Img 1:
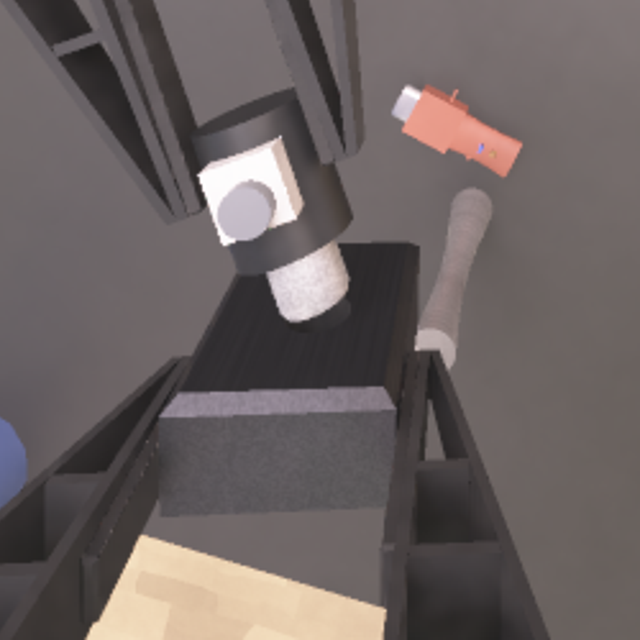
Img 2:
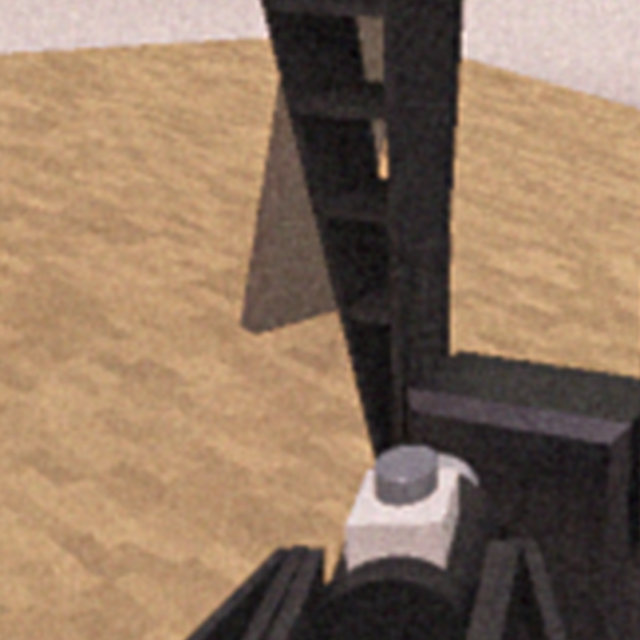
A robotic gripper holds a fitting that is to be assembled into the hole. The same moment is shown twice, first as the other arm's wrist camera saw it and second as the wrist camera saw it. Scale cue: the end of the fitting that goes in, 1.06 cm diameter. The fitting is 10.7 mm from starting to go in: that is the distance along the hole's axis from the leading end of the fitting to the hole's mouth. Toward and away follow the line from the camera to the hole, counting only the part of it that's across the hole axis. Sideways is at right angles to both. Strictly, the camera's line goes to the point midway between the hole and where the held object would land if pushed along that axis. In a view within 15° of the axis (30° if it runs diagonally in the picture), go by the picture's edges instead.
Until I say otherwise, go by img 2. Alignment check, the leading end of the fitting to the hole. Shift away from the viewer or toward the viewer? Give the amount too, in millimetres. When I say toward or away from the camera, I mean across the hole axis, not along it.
away, 8.9 mm

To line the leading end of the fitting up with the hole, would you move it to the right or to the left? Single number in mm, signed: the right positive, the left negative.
11.7

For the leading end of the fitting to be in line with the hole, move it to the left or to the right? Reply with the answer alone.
right

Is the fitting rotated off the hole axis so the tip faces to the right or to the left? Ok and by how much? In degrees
left, 18 degrees

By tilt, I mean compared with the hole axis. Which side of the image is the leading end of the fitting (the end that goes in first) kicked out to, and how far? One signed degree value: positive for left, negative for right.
18°
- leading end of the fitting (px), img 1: (317, 301)
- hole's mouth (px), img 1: (317, 312)
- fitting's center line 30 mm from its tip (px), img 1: (251, 113)
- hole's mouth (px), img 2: (494, 565)
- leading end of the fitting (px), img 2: (439, 490)
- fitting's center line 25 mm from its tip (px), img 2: (399, 624)
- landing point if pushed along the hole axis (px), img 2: (479, 453)
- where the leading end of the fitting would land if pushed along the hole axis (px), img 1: (317, 369)

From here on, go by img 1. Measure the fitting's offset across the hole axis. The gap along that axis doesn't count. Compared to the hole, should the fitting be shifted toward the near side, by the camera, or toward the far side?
Toward the far side, 14.8 mm.

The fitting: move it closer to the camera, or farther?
Farther
